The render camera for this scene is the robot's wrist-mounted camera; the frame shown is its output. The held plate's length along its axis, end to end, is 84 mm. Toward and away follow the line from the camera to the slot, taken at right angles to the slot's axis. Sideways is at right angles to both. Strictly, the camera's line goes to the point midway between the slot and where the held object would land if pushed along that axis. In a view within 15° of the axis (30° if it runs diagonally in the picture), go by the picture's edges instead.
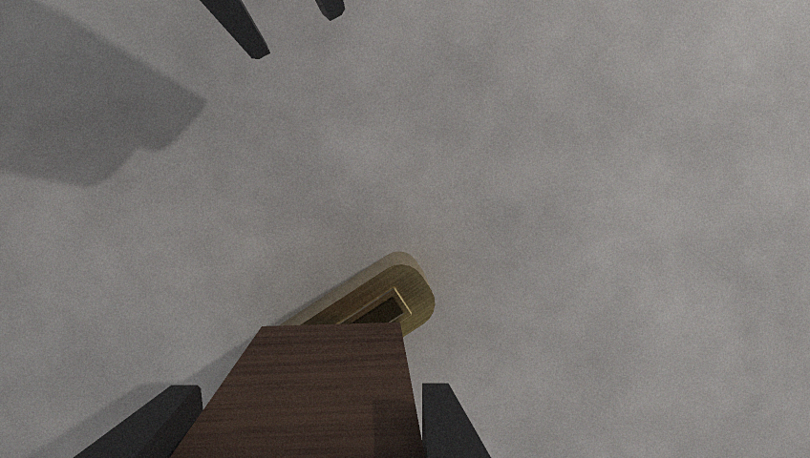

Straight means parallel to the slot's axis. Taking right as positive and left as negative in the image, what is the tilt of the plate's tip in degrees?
-3°

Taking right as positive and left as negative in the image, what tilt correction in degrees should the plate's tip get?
3°

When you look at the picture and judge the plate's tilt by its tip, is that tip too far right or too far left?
The tip is too far left.

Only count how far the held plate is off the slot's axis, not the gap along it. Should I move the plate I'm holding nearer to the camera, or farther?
I should move it farther.

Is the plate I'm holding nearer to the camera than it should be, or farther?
It's nearer than it should be.

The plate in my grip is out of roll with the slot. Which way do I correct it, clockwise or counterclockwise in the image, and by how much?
Counterclockwise, by 33°.

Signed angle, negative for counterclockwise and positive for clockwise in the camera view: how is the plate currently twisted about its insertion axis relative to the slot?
33°

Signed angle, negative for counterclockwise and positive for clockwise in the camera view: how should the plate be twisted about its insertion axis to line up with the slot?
-33°

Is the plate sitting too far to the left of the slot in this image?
Yes

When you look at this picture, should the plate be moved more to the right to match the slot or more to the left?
right

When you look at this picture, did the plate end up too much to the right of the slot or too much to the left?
left

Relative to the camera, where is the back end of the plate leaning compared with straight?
Away from the camera

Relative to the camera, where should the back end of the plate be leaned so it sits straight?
Toward the camera

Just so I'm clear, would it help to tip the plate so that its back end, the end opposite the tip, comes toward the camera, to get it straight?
Yes
